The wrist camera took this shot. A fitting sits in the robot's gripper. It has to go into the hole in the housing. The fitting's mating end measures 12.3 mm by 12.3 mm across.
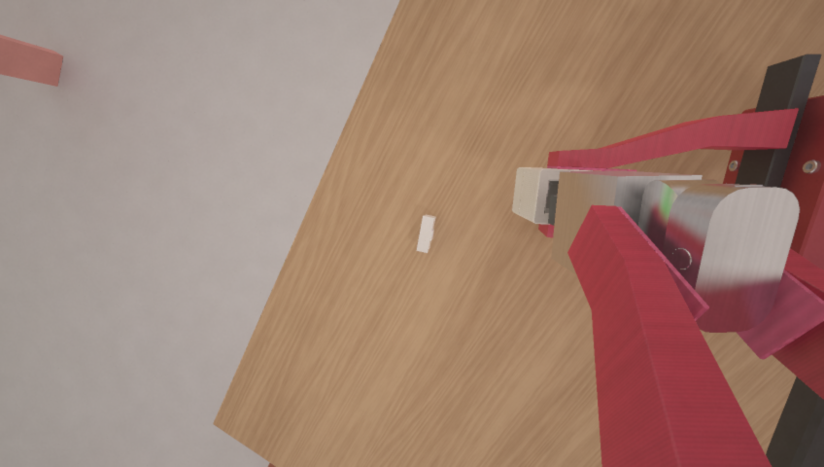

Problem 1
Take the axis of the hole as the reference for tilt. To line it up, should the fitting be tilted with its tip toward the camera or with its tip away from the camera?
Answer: Tilt it 2° with its tip away from the camera.
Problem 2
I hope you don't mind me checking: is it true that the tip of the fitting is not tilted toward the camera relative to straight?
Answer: No
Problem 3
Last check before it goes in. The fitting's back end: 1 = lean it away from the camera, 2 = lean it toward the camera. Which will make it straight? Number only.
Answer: 2
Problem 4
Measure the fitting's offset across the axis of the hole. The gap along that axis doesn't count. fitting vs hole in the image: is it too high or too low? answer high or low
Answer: low
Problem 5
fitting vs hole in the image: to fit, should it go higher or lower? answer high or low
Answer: high
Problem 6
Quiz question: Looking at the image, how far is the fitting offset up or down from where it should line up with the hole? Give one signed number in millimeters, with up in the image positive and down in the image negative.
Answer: -4.6 mm
